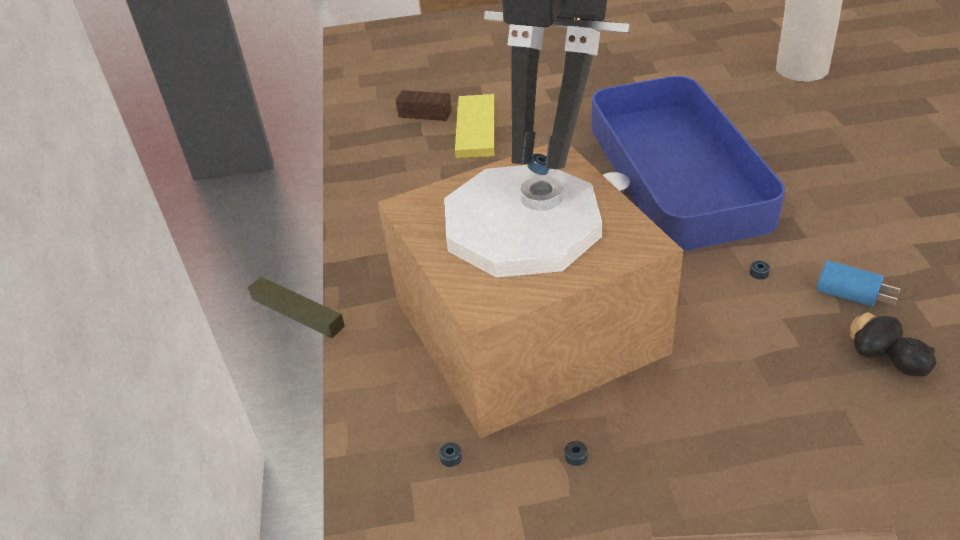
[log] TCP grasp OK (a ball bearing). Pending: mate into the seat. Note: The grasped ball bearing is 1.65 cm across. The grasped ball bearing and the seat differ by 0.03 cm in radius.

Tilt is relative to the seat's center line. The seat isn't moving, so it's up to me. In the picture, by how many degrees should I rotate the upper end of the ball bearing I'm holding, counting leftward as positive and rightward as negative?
22°
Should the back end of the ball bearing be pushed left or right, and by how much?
Left, 22°
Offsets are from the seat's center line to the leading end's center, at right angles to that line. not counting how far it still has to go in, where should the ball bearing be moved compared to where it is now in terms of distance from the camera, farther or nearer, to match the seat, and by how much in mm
nearer, 6.1 mm
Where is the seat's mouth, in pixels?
(541, 187)
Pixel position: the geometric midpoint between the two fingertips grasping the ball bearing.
(538, 165)
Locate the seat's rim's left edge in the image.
(529, 188)
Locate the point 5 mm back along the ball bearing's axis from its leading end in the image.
(540, 163)
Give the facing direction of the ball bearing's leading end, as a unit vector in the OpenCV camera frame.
[-0.30, 0.74, 0.60]
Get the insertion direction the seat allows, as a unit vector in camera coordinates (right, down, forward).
[0.08, 0.74, 0.67]
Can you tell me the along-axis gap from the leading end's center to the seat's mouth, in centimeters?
1.36
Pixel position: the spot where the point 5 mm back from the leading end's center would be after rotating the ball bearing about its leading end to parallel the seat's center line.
(537, 162)
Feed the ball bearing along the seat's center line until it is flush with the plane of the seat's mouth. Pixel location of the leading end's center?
(538, 183)
